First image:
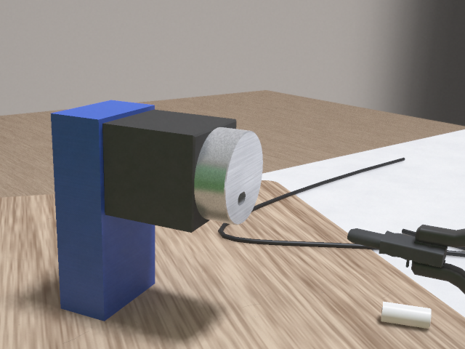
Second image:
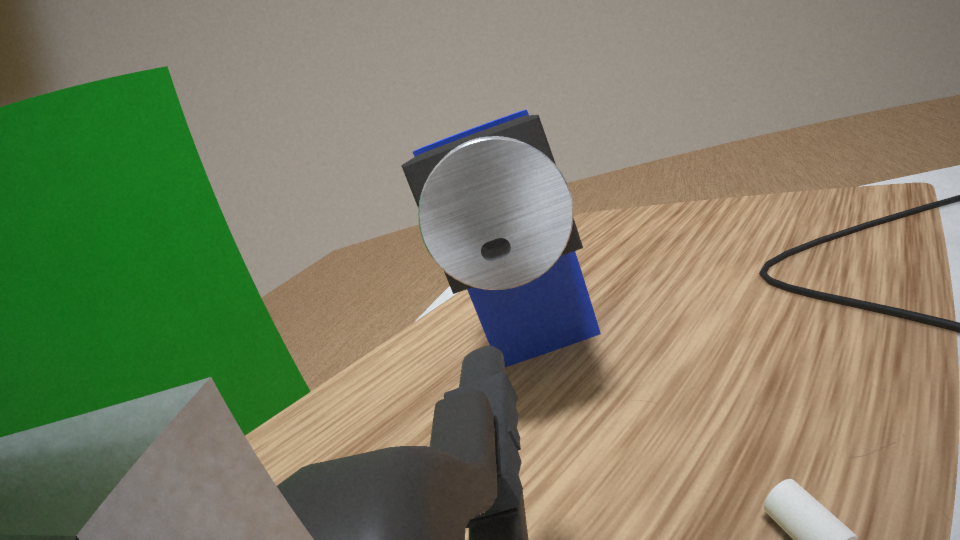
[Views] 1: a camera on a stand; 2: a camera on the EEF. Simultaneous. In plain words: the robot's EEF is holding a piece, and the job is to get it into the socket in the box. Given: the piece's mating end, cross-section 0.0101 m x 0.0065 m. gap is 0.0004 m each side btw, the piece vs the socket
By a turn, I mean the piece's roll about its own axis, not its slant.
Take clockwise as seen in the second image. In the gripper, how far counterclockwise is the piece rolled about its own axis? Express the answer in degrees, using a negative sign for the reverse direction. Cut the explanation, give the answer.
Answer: 6.0
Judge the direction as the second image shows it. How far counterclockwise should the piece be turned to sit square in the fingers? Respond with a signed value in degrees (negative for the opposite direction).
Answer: -6.0
